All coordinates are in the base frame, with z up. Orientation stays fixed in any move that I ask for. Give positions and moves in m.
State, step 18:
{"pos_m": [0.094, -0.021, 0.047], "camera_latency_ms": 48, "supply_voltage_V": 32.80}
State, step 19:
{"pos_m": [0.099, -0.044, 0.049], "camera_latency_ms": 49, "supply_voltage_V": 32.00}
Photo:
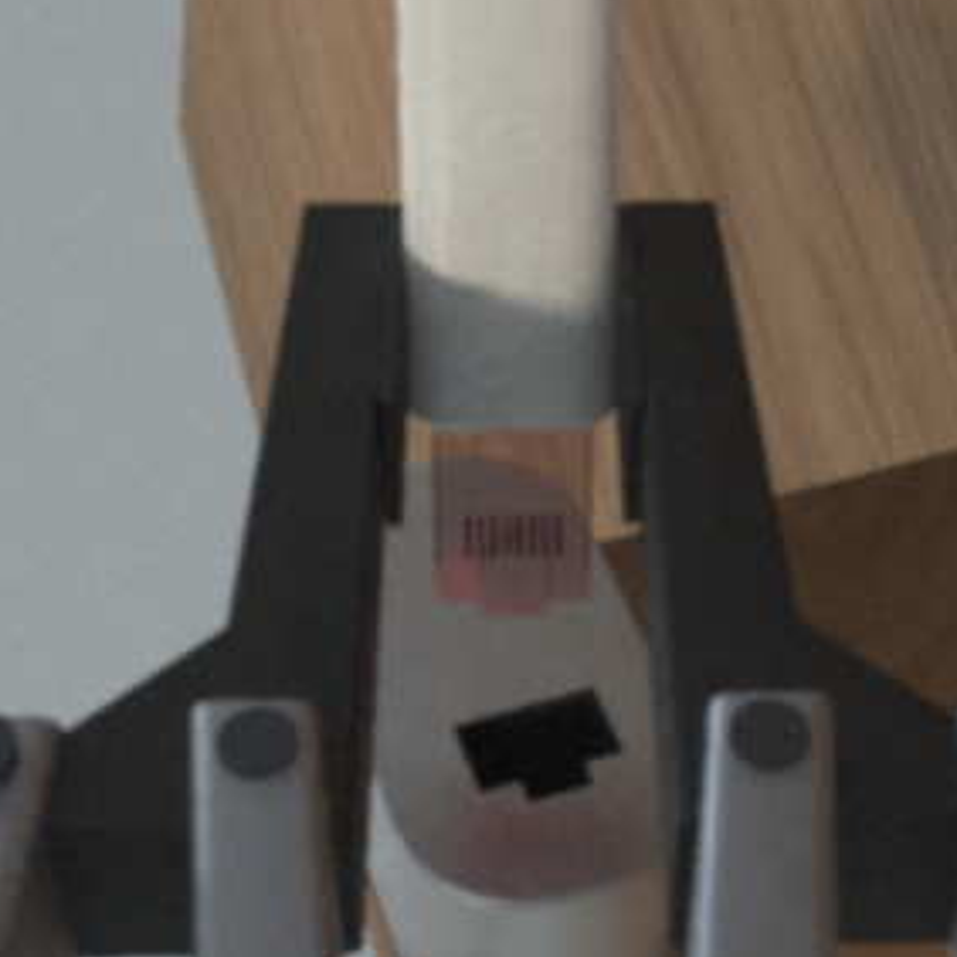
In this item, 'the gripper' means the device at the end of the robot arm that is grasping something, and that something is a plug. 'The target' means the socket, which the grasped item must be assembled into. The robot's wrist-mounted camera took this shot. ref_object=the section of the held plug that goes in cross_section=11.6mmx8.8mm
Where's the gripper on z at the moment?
0.049 m
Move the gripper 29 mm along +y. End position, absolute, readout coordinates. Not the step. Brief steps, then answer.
Now at [0.099, -0.044, 0.049]
Move by [0.000, 0.029, 0.000]
x: 0.099 + 0.000 = 0.099
y: -0.044 + 0.029 = -0.015
z: 0.049 + 0.000 = 0.049
=> [0.099, -0.015, 0.049]
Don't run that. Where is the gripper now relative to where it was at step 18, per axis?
[0.005, -0.023, 0.002]
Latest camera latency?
49 ms
